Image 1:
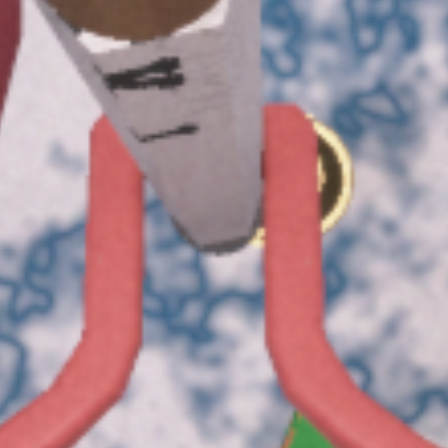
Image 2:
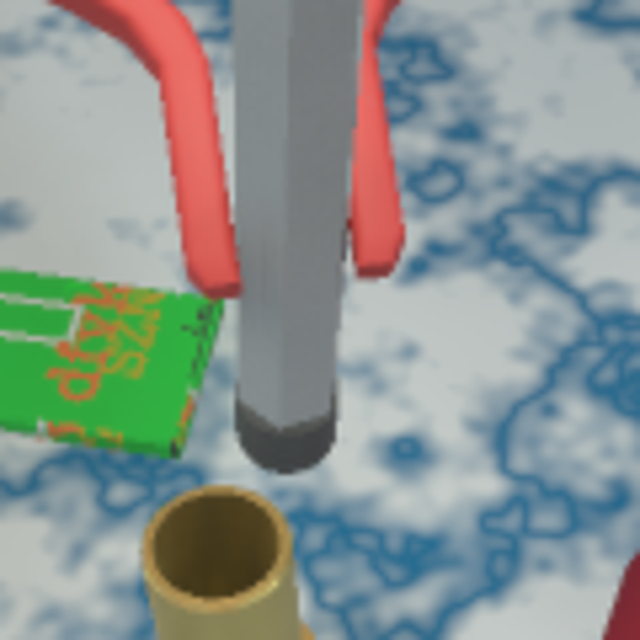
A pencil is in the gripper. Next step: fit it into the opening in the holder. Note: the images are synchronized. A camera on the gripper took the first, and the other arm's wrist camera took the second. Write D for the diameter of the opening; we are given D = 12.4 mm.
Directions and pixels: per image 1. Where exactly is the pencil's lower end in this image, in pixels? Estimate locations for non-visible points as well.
(218, 211)
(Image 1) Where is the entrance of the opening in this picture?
(288, 179)
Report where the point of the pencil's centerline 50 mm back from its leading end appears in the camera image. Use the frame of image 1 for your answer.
(186, 108)
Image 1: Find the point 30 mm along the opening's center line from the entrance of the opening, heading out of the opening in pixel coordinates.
(313, 183)
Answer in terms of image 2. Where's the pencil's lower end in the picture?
(286, 434)
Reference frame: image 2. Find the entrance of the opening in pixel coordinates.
(216, 545)
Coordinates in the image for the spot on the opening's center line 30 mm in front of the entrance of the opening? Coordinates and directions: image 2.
(183, 339)
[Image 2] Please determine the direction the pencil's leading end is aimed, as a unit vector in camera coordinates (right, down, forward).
[-0.03, 0.33, 0.94]
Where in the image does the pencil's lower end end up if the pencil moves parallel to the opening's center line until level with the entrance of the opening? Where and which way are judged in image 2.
(292, 508)
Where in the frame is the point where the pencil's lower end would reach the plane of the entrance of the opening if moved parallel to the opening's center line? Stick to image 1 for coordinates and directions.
(217, 207)
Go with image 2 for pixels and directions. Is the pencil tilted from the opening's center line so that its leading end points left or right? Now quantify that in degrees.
left, 3 degrees
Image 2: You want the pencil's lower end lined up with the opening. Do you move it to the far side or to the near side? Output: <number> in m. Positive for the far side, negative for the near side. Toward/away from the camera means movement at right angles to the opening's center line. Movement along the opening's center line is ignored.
-0.003
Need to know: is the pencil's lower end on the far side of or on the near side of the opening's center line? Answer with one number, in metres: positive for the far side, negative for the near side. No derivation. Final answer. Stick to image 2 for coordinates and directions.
0.003
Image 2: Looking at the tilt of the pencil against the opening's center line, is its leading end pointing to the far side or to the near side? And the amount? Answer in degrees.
far side, 9 degrees
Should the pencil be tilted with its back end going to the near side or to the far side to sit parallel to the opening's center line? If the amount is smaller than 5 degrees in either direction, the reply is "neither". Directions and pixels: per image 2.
far side
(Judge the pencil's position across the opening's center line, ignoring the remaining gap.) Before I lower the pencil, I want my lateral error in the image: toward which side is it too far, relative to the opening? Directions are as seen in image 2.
The right.
